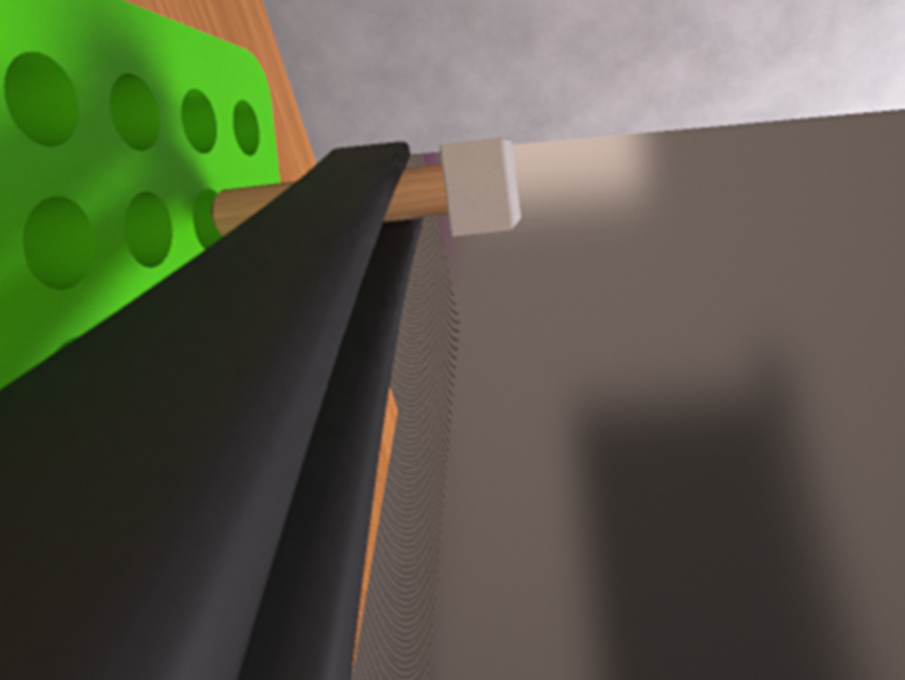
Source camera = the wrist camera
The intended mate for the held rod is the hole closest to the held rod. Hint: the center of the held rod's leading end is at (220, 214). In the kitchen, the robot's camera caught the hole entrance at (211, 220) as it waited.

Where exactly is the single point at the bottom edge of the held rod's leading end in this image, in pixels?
(222, 232)
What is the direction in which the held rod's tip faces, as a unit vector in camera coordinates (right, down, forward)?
[-0.99, 0.11, 0.05]
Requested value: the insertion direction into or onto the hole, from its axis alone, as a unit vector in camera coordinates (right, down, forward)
[-1.00, 0.09, 0.01]
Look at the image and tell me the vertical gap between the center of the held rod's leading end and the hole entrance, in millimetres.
2
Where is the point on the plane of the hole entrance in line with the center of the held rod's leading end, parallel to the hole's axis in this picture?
(209, 215)
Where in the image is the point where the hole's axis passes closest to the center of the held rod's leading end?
(221, 219)
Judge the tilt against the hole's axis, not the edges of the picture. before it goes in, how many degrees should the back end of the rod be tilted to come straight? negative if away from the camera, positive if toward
-2°
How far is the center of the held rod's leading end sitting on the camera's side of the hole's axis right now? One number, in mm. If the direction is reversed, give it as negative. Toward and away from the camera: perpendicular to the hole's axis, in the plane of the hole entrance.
0
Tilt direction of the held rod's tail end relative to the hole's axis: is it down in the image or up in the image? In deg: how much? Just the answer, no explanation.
1° up
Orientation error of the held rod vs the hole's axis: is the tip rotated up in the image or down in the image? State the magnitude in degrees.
1° down
